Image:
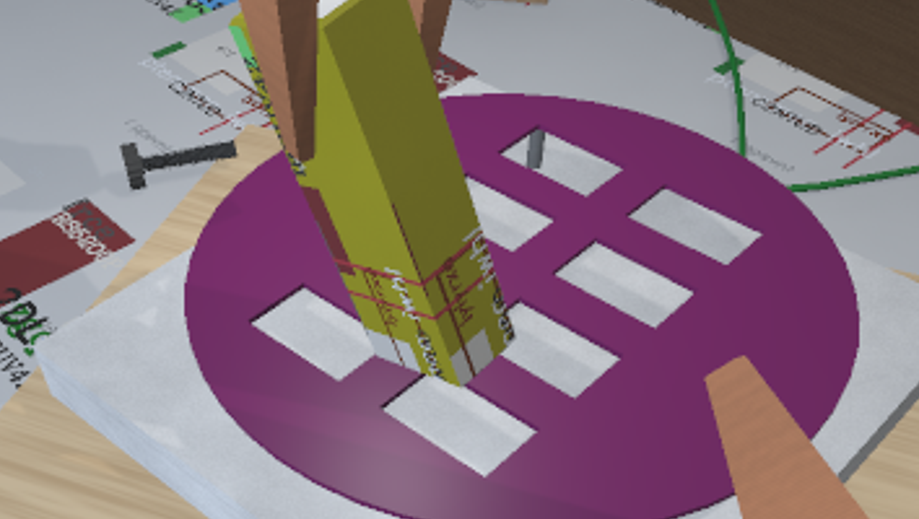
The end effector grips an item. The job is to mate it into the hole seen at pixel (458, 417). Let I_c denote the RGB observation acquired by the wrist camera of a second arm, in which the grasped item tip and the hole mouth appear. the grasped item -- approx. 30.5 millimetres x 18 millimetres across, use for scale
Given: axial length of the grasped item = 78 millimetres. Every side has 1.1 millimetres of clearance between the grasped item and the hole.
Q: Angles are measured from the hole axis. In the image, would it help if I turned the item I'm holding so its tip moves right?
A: No
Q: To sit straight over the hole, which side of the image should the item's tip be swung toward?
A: Left
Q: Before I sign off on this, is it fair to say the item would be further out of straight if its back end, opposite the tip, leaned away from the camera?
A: Yes
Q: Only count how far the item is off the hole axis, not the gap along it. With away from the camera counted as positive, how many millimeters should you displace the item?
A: -11.2 mm
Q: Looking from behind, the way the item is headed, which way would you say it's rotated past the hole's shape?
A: Clockwise.
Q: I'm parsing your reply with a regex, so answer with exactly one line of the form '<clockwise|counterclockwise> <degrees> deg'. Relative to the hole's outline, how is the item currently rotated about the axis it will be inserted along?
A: clockwise 4 deg
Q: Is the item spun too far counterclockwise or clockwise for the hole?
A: Clockwise
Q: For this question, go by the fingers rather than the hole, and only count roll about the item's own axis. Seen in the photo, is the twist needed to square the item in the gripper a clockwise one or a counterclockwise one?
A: It's a clockwise twist.
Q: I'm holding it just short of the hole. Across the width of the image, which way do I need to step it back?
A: To the right.
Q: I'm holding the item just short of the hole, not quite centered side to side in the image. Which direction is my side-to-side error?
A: Leftward.
